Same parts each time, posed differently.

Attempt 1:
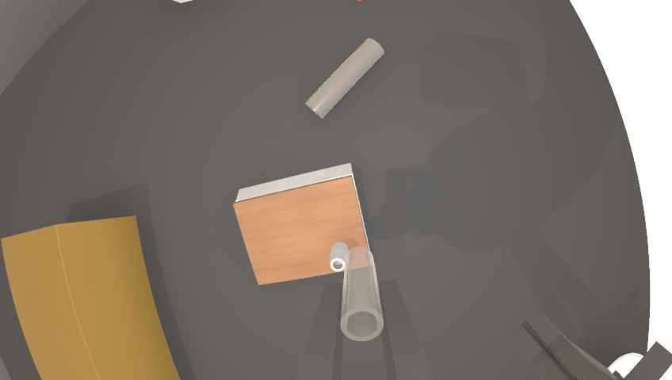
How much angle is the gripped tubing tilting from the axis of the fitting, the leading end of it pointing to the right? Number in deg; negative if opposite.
-1

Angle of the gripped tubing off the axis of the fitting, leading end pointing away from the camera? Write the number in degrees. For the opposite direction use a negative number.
0
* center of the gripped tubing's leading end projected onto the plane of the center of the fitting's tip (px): [359, 255]
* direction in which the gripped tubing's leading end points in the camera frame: [0.05, -0.16, 0.99]

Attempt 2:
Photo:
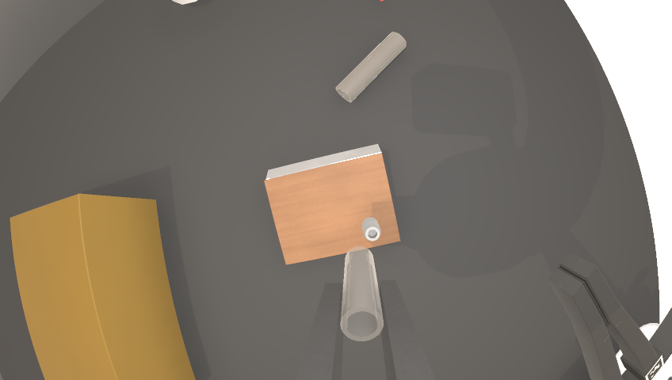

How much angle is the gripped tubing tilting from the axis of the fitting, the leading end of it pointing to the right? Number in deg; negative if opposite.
1

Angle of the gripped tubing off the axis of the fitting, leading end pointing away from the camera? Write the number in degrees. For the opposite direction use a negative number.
-4
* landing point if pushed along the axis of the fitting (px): [358, 251]
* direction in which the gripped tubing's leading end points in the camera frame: [0.05, -0.16, 0.99]

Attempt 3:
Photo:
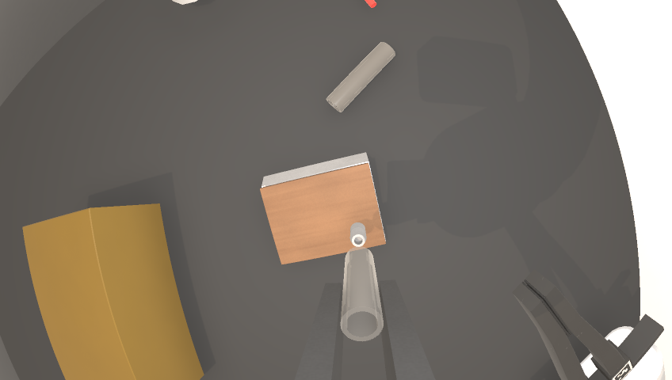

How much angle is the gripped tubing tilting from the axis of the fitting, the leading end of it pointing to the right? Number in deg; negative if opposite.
0

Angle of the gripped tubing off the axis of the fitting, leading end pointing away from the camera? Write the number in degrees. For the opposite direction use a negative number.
0
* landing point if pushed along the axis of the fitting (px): [358, 240]
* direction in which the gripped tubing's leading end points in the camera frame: [0.05, -0.16, 0.99]

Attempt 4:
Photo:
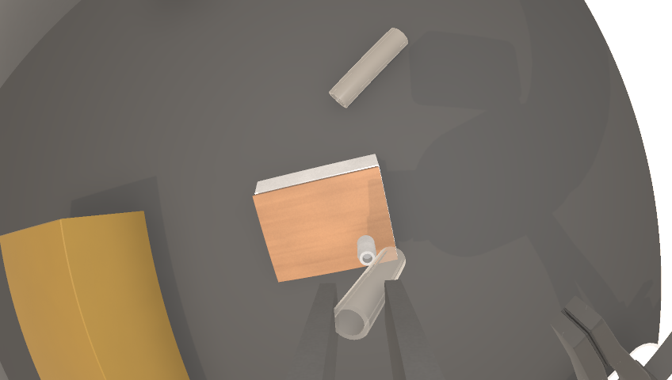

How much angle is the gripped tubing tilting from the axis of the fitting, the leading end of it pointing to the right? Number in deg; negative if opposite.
20
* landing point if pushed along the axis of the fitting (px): [391, 257]
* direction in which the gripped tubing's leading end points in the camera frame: [0.40, -0.16, 0.90]

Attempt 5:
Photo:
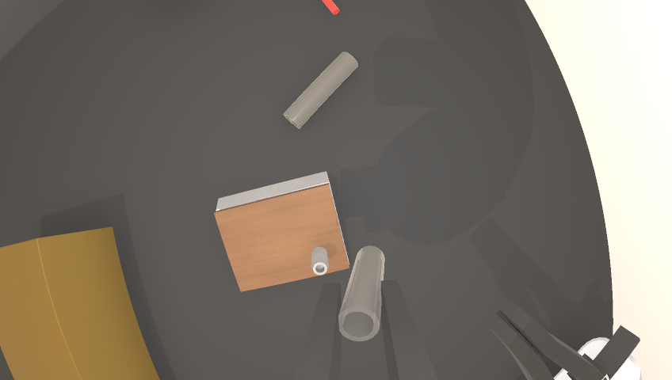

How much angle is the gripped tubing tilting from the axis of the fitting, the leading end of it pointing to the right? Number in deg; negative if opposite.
14
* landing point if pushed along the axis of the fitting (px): [365, 248]
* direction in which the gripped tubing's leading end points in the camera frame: [0.17, -0.17, 0.97]

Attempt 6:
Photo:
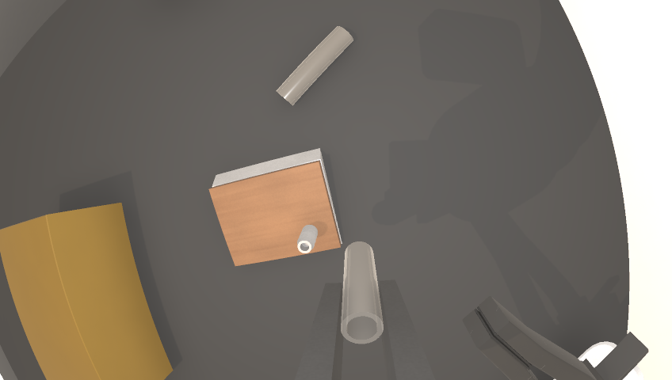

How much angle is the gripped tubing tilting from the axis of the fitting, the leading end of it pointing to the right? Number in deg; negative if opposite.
0

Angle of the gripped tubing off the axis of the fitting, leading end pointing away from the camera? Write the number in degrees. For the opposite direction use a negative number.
0
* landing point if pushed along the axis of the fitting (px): [358, 242]
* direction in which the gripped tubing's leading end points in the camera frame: [0.05, -0.24, 0.97]
